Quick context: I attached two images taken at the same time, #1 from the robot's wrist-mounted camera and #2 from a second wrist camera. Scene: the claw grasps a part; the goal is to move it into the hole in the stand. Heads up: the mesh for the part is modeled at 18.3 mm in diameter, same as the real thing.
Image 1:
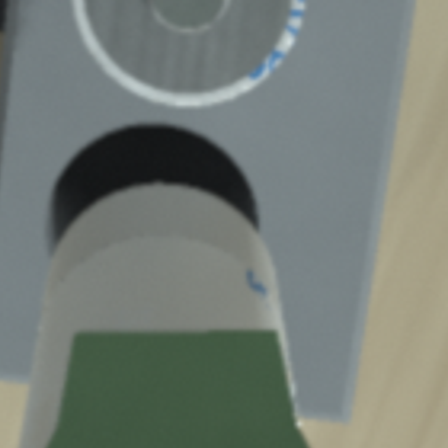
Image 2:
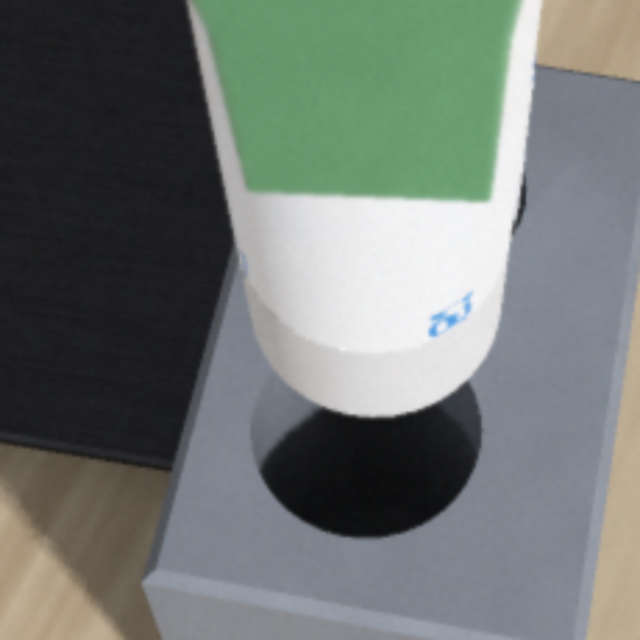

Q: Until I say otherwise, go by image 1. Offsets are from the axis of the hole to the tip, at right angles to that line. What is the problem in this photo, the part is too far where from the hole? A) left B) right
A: B

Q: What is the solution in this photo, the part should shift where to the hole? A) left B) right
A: A

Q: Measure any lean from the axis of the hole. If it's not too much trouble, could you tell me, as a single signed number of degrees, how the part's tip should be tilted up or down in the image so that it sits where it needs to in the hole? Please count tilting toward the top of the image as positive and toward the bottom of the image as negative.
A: -5°

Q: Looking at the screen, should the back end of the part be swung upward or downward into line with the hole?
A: upward
